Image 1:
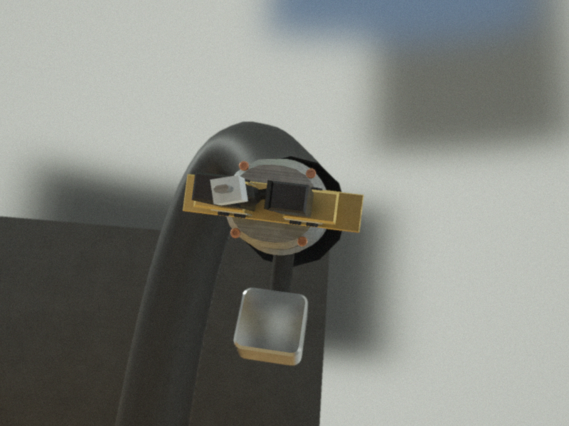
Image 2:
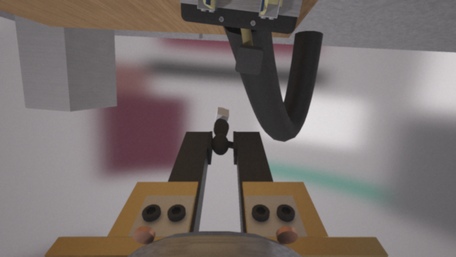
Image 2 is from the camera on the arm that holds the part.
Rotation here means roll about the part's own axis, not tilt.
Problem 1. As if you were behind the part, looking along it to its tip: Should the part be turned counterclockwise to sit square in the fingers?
Yes
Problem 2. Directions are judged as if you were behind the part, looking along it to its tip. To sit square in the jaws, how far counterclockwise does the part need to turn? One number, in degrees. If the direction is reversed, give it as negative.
16
